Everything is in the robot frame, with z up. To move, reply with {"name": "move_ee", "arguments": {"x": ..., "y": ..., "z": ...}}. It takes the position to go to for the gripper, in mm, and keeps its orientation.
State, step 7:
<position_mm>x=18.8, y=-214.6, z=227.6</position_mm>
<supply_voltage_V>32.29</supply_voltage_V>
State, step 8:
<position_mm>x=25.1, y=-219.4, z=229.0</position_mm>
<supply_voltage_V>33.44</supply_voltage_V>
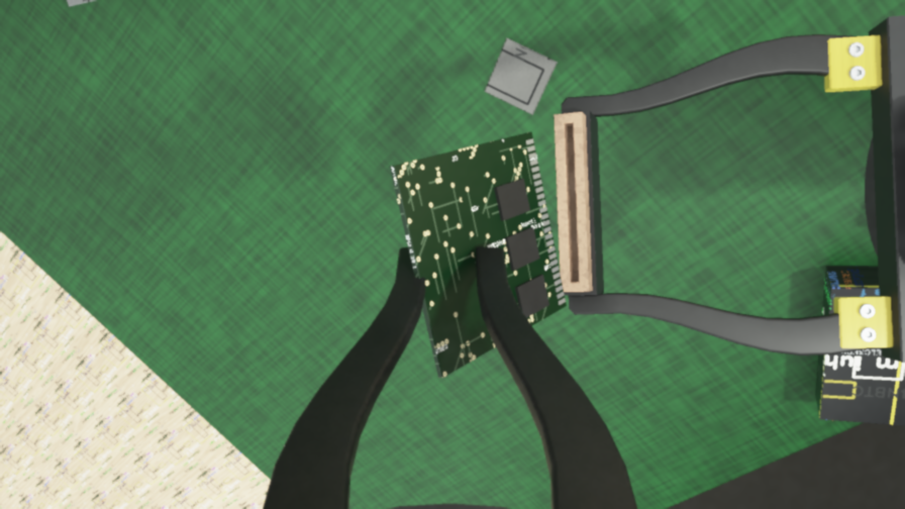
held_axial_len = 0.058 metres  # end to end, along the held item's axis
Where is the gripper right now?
x=25.1, y=-219.4, z=229.0

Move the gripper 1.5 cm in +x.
{"name": "move_ee", "arguments": {"x": 40.1, "y": -219.4, "z": 229.0}}

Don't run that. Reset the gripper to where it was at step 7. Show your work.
Now at x=25.1, y=-219.4, z=229.0
Move by x=-6.3, y=4.8, z=-1.4
x: 25.1 - 6.3 = 18.8
y: -219.4 + 4.8 = -214.6
z: 229.0 - 1.4 = 227.6
Answer: {"name": "move_ee", "arguments": {"x": 18.8, "y": -214.6, "z": 227.6}}
